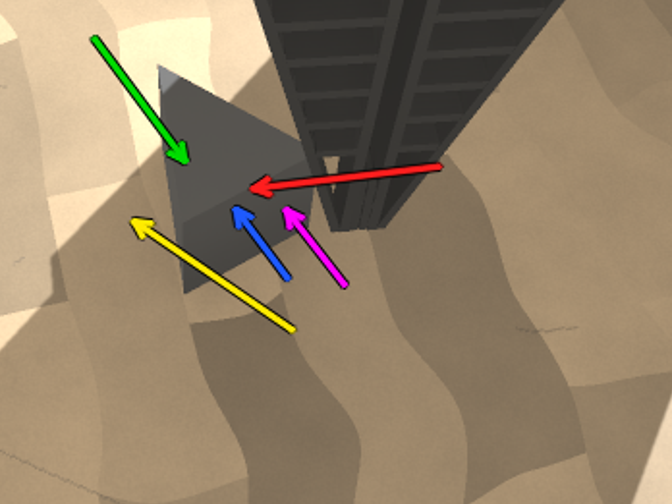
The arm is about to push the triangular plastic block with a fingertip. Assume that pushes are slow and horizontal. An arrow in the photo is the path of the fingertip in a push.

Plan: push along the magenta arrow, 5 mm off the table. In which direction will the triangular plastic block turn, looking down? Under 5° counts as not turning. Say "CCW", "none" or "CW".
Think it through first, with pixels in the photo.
The push goes from (344, 284) to (286, 210).
In the photo, it goes mostly up.
The center of mass is at (218, 183). Projected to the push's height, it's at (217, 210).
The push's line passes right of the center of mass.
Pushing up, right of the center of mass, turns it counterclockwise.
Answer: CCW
